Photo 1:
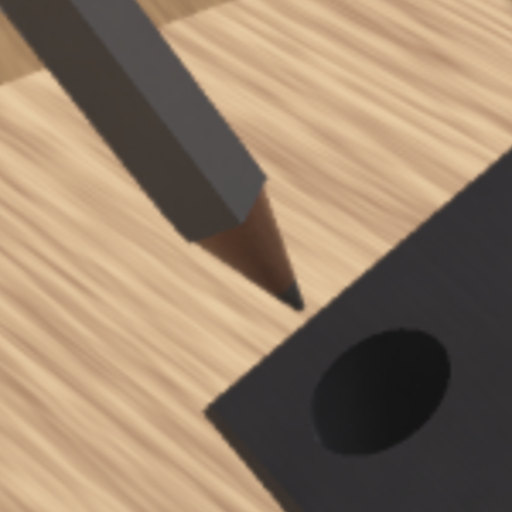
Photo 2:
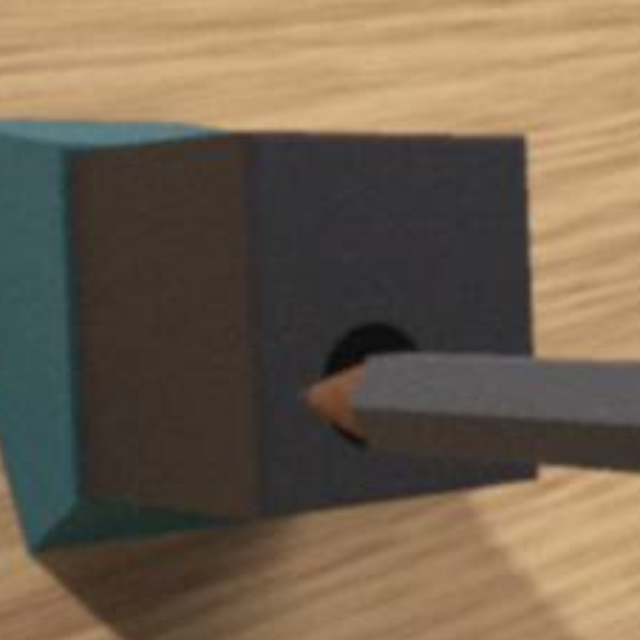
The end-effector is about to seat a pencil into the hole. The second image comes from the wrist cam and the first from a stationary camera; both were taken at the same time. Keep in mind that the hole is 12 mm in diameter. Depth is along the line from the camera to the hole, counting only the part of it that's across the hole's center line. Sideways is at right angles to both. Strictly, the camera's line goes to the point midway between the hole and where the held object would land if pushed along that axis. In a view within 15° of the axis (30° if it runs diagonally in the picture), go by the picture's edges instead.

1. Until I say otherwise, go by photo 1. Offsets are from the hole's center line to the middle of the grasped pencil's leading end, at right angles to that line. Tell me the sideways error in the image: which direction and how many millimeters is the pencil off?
Left, 1 mm
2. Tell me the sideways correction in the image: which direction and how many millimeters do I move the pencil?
Right, 1 mm
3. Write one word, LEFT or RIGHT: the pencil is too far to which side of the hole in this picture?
LEFT
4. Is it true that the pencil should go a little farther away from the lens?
No
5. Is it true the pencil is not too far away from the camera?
No
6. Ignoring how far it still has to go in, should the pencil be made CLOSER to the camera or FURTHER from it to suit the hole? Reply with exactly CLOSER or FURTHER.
CLOSER
